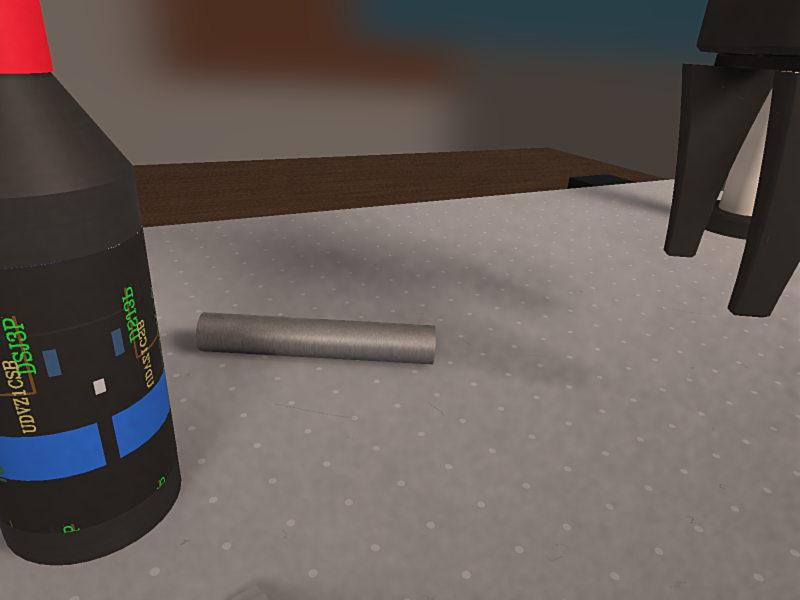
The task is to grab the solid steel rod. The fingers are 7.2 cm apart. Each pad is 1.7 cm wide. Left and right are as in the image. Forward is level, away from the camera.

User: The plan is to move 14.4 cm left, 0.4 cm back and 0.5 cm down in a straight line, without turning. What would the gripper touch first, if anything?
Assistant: Nothing
